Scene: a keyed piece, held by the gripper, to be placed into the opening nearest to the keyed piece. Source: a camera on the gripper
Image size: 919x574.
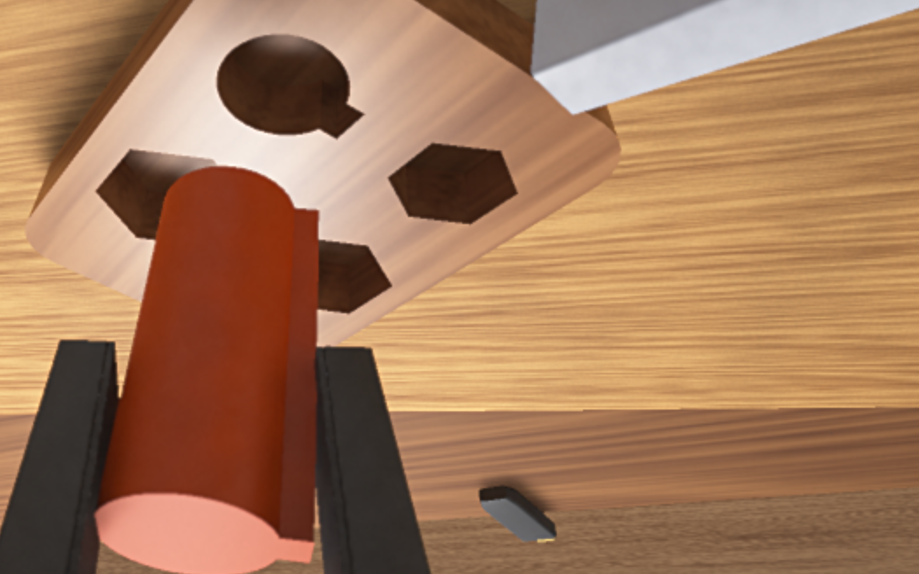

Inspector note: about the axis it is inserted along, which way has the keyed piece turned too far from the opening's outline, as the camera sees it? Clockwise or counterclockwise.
counterclockwise
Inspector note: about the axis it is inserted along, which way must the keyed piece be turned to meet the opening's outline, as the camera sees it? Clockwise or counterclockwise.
clockwise
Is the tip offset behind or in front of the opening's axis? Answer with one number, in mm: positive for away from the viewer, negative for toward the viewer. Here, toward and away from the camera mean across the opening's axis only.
+4.5
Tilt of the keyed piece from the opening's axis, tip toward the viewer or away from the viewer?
away
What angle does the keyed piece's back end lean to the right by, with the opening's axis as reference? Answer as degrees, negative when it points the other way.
+1
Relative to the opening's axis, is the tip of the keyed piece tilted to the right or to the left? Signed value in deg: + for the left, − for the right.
+1
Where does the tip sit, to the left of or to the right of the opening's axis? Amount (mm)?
6.3 mm left
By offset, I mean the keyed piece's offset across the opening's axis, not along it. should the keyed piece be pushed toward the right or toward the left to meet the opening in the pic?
toward the right
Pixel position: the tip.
(229, 213)
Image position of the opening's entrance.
(282, 87)
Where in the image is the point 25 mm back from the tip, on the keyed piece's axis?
(212, 338)
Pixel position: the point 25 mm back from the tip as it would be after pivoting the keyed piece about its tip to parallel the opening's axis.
(208, 343)
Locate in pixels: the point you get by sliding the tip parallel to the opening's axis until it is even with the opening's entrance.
(248, 100)
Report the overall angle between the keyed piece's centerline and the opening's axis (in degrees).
4
